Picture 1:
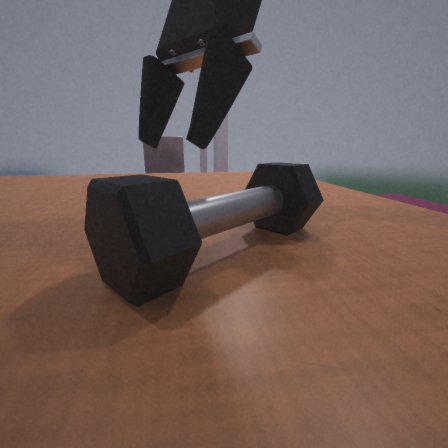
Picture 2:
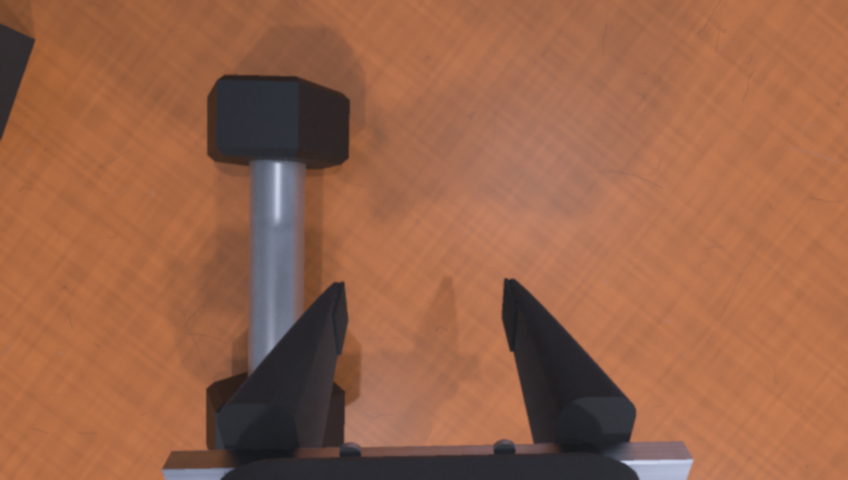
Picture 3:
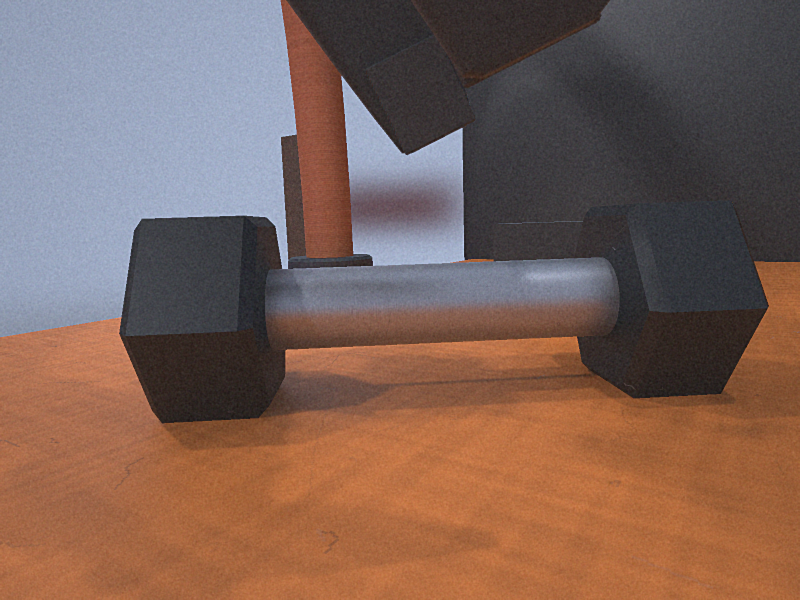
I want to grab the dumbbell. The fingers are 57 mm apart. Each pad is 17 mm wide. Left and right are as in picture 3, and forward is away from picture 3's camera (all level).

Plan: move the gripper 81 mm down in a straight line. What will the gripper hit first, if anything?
The table
